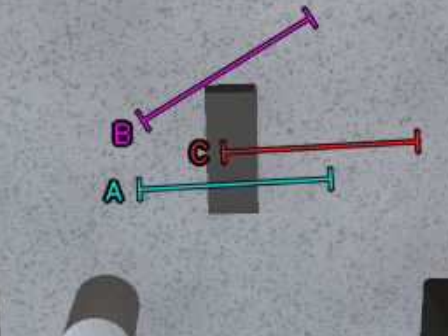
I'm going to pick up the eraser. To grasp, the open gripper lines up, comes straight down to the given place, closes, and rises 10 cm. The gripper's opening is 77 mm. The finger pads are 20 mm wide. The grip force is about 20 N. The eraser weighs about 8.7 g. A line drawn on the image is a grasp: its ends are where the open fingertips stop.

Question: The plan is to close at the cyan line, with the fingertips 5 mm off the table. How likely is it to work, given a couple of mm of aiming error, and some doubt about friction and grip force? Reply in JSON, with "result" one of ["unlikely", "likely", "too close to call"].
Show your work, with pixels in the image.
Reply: Open fingertips: [139, 189] and [330, 178]
Way in: clear.
The fingers overlap it by 6 mm from their tips.
Width at the pads: 19 mm
Once gripped, the pads press on it head-on.
Weight: about 8.7 g
Center of mass: [231, 148], 17 mm horizontally from the middle of where it's gripped
The pads can hold that.
Answer: {"result": "likely"}
